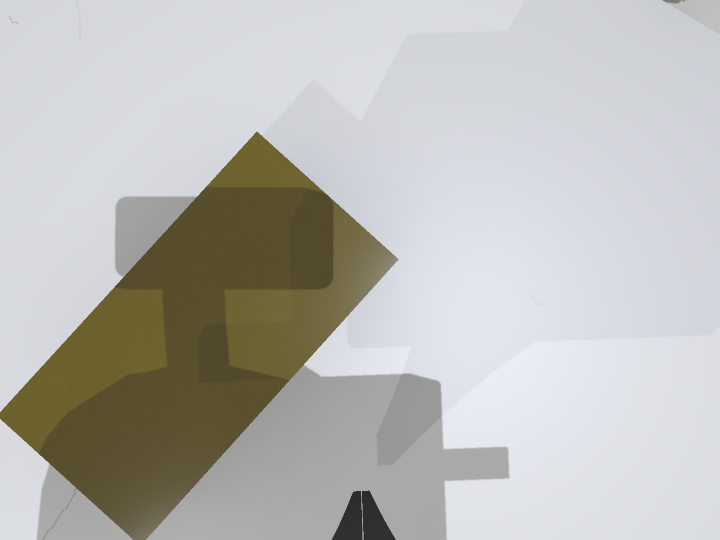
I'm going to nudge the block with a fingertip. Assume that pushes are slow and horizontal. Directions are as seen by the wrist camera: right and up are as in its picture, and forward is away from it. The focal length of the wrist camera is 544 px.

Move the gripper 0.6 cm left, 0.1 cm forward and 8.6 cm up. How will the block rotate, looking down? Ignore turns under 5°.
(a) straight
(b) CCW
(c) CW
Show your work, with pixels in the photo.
The push goes from [361, 505] to [341, 194].
In the photo, it goes mostly up.
The center of mass is at [214, 331].
The push's line passes right of the center of mass.
Pushing up, right of the center of mass, turns it counterclockwise.
Answer: b
